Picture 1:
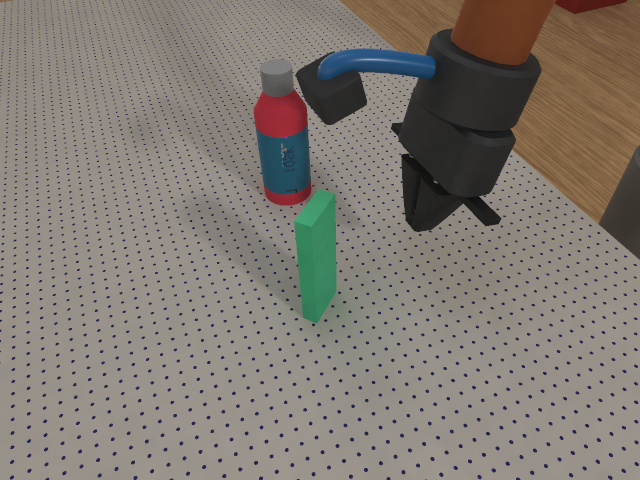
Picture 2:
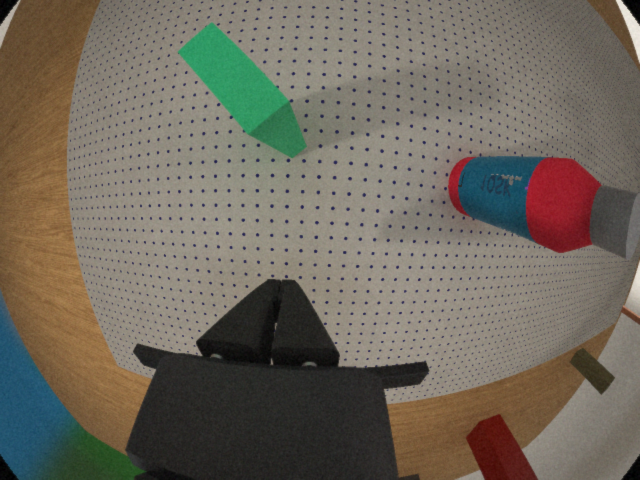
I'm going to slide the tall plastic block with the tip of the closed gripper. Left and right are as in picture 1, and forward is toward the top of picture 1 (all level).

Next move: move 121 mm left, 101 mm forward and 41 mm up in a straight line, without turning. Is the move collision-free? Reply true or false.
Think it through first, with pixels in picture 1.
Path of the gripper's tip: (418, 224) to (276, 119)
Height above the table: 50 mm to 91 mm
After 120 mm, the body of the gripper hits the bottle at (291, 67).
Answer: false
